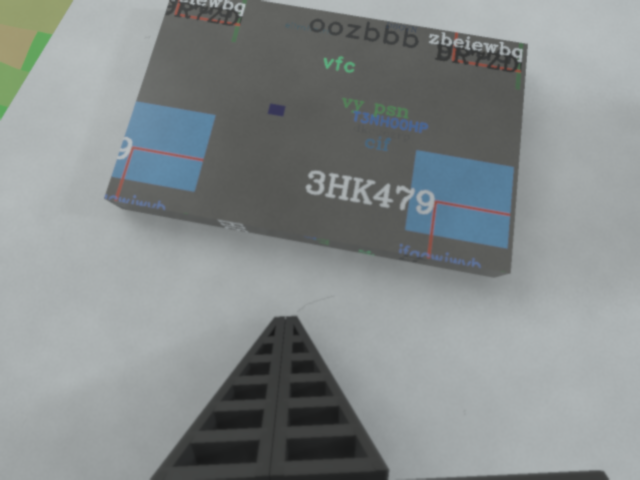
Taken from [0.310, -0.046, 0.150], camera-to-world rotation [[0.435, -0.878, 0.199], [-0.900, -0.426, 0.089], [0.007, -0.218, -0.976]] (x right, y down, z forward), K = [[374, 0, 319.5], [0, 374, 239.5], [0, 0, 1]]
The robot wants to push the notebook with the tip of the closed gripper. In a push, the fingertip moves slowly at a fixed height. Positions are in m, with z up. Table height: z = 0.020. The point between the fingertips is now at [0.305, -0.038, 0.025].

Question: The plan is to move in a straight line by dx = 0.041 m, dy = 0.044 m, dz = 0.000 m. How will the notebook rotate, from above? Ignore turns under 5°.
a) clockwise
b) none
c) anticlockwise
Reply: a

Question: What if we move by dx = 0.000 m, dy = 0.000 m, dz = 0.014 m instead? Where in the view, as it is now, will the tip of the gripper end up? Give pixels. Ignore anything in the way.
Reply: [282, 326]

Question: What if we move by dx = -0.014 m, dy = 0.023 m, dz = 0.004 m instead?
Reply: [199, 333]

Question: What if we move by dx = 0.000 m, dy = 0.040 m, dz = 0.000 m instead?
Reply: [179, 272]

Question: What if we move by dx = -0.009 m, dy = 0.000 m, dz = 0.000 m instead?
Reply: [274, 351]
